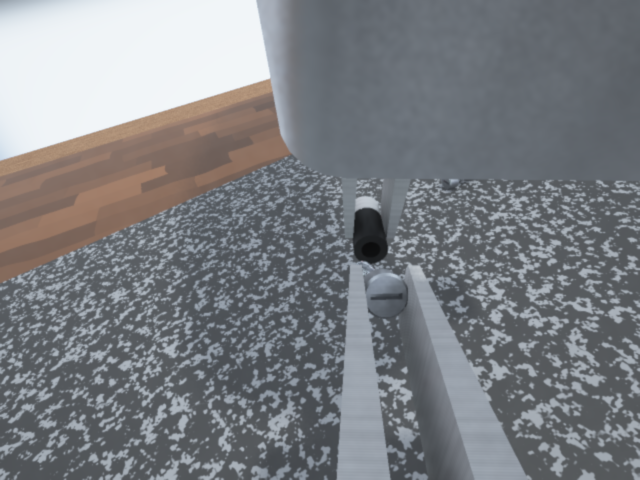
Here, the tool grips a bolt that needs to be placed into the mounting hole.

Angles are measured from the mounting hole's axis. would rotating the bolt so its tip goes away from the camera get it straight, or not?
no
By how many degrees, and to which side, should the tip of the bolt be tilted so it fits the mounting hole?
9° to the right
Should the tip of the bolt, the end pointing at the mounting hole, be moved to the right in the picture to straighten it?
Yes
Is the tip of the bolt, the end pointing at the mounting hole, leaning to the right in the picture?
No
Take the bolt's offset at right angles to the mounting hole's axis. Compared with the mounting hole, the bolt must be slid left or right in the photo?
Right
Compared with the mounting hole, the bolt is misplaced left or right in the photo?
Left
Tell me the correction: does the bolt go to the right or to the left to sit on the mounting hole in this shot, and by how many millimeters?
To the right, 3 millimeters
